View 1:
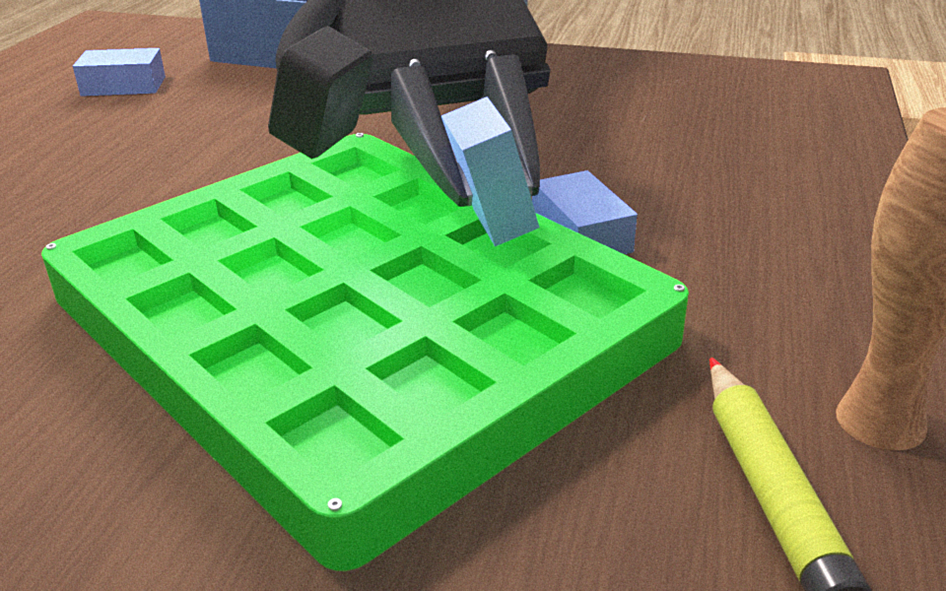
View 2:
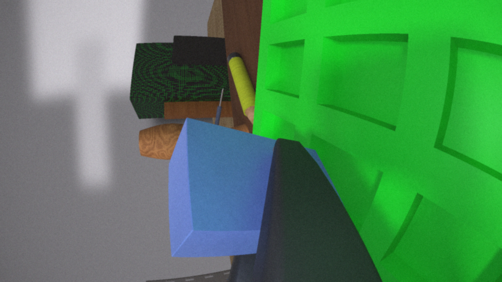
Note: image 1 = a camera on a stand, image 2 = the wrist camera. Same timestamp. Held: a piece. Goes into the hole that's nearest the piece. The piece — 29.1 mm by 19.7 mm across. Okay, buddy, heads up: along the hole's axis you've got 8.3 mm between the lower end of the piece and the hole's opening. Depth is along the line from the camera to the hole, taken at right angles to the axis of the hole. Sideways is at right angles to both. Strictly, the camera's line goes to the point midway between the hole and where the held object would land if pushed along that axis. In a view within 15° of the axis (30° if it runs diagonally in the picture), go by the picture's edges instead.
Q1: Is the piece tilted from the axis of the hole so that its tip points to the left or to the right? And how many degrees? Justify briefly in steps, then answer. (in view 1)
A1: Tip at (505, 218)
30 mm back along its center line: (487, 160)
If it were straight, that would be at (506, 152)
The difference has a component of 18.9 px to the left
At about 2.54 px/mm, that's 18.9 / 2.54 = 7.4 mm
Its back end leans asin(7.4 / 30) = 14° that way, so its tip points to the right
Answer: Right, 14 degrees
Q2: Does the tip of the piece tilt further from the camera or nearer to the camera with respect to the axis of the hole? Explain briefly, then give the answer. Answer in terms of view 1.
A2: If it were straight, the piece would be seen about 61° from end-on
It's seen about 53° from end-on
Its back end leans 61 - 53 = 8° nearer to the camera, so its tip points further from the camera
Answer: Further
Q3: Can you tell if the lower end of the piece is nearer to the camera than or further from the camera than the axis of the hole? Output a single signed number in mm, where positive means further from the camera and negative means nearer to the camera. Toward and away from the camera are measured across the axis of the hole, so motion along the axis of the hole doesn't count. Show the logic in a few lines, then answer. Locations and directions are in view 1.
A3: View 1: tip at (505, 218), hole at (497, 239)
View 2: tip at (313, 197), hole at (333, 183)
Let g be the gap along the axis, d the offset away from view 1's camera, and s the offset to the right in view 1
s ≈ 3.5 mm
In view 1 it looks 8.6 mm out along the axis: 0.86 g + 0.5 d = 8.6
In view 2 it looks 3.3 mm across the axis (down is positive): 0.99 d + 0.13 s = 3.3
Solving: g = 8.3 mm, d = 2.9 mm
Answer: +2.9
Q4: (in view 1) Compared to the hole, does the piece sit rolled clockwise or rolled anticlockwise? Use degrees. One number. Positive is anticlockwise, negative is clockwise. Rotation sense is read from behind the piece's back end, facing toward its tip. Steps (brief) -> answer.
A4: Across its tip, its midline runs from (484, 227) to (527, 209)
Matched to the hole, that would run from (489, 232) to (521, 205)
So it's rolled about 26° clockwise
Answer: -26
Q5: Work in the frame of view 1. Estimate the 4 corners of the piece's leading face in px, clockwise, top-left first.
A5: (473, 209), (516, 191), (539, 227), (495, 247)
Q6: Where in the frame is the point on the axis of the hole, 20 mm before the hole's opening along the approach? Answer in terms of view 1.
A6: (497, 196)
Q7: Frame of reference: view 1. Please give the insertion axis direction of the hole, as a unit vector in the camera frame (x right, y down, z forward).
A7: [0.02, 0.83, 0.55]
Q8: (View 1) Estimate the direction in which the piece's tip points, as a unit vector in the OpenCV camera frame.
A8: [0.27, 0.71, 0.65]
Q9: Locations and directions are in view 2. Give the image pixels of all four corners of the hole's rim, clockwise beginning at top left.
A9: (311, 133), (383, 172), (355, 240), (300, 189)
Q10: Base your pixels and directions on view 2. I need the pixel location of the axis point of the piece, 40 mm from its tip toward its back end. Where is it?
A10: (206, 190)
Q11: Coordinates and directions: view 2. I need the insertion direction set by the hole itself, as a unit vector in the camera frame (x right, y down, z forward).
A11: [0.93, -0.05, 0.37]
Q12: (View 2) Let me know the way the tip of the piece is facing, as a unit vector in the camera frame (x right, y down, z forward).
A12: [0.84, 0.20, 0.50]
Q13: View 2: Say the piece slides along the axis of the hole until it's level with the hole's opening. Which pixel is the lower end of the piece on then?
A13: (330, 193)
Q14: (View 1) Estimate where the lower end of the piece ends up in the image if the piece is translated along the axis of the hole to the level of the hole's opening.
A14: (505, 235)
